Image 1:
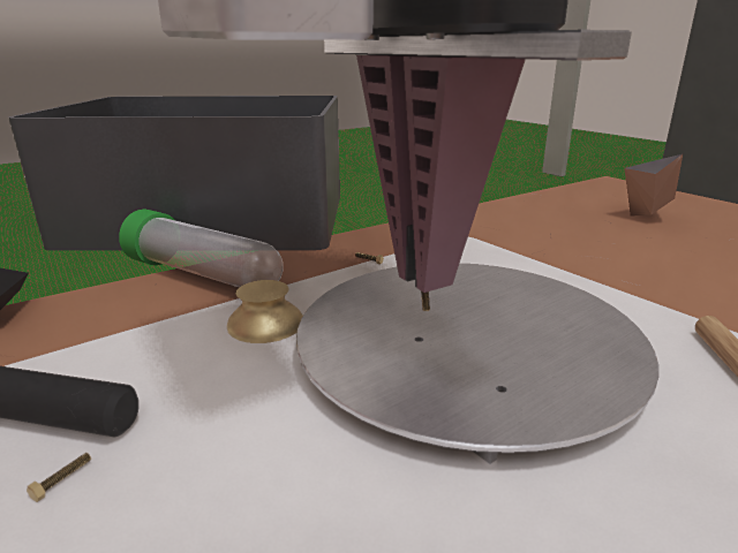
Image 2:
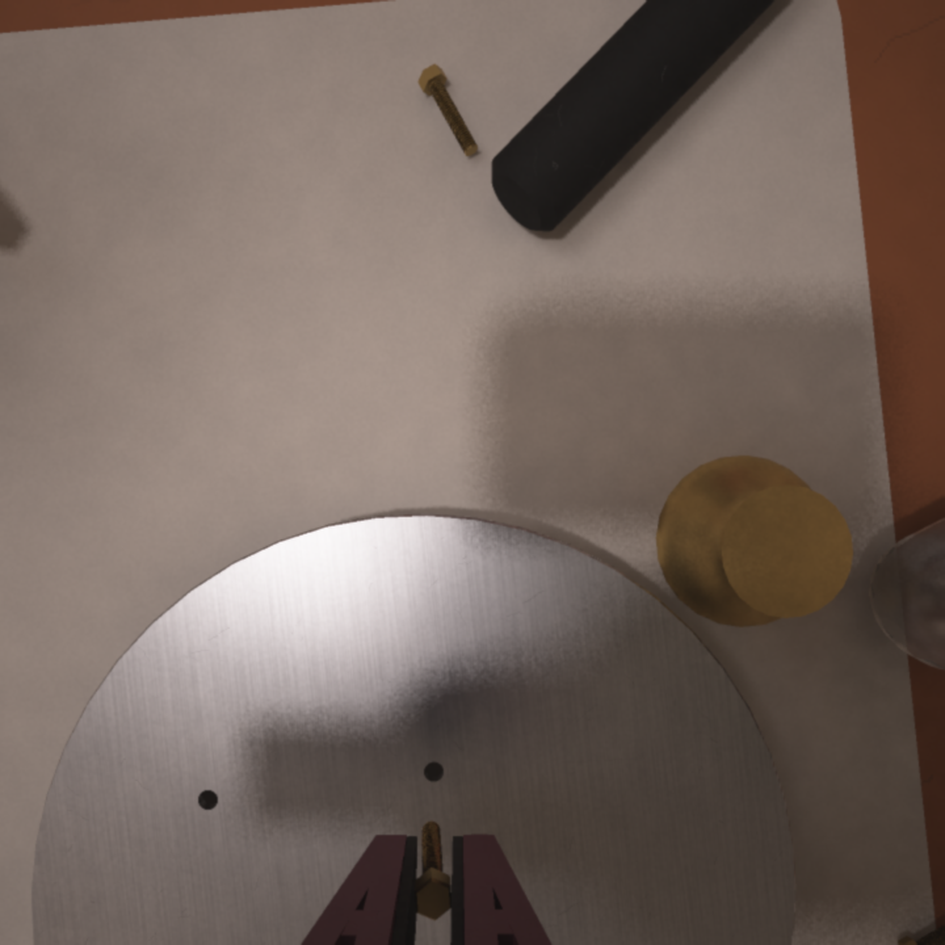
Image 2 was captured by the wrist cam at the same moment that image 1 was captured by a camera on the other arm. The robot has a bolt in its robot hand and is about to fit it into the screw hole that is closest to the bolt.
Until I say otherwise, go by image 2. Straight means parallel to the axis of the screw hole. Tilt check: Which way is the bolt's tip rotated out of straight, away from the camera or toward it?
The tip is rotated 5° away from the camera.

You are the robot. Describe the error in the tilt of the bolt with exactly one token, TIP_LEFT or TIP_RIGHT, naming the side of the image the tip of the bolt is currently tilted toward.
TIP_LEFT

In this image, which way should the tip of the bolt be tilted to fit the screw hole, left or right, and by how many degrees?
Right, 3 degrees

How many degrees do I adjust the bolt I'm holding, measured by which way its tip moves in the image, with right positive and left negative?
3°

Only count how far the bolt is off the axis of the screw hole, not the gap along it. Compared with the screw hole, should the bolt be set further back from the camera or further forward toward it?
Further forward
